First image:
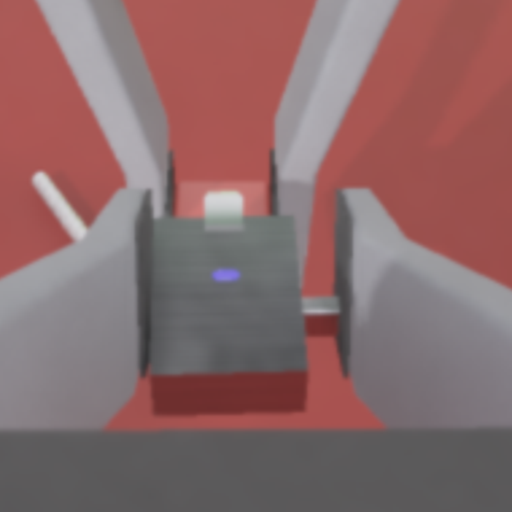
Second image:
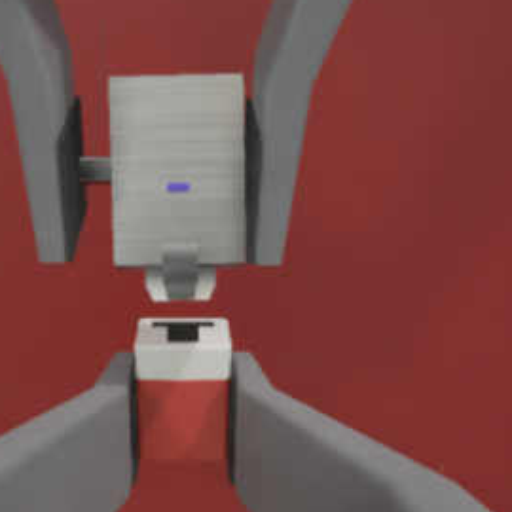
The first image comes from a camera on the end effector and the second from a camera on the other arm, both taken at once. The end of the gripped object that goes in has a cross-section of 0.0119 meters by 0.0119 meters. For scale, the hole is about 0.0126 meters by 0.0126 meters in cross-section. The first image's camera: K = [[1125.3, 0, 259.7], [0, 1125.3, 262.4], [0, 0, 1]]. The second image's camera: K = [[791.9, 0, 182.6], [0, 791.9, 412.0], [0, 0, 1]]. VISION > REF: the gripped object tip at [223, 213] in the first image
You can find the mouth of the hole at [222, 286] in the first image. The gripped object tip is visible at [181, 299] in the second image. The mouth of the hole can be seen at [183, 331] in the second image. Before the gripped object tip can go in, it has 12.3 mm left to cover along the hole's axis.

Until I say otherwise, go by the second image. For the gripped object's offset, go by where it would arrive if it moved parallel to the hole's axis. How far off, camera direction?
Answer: 20 mm too close to the camera.
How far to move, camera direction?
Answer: 20 mm away from the camera.
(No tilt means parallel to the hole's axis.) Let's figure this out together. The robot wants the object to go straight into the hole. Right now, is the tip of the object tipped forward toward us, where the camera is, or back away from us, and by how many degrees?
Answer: Forward toward us, 19 degrees.
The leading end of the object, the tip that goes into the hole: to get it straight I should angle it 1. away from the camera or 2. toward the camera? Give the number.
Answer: 1
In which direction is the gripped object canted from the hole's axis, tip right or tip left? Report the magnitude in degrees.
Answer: 1° right
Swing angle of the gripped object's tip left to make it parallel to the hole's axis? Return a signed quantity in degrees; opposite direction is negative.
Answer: 1
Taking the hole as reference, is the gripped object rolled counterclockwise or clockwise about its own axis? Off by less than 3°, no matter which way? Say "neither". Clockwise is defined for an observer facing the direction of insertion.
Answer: neither
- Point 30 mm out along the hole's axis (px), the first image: [222, 385]
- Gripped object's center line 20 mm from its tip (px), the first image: [226, 311]
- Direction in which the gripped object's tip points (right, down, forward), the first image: [-0.05, -0.74, 0.68]
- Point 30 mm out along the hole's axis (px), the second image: [183, 173]
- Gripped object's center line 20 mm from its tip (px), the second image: [178, 177]
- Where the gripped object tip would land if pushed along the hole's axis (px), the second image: [181, 368]
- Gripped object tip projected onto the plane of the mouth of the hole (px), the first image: [223, 180]
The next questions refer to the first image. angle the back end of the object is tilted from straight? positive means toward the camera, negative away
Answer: -19°
